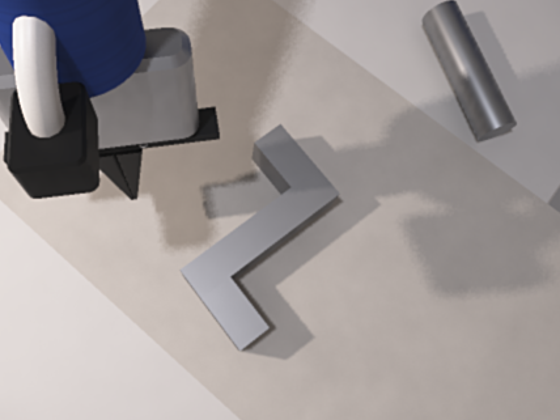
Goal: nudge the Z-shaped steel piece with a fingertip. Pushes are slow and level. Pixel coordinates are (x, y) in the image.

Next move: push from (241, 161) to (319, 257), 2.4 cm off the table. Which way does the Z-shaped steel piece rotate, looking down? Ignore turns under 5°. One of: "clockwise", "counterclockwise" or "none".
clockwise
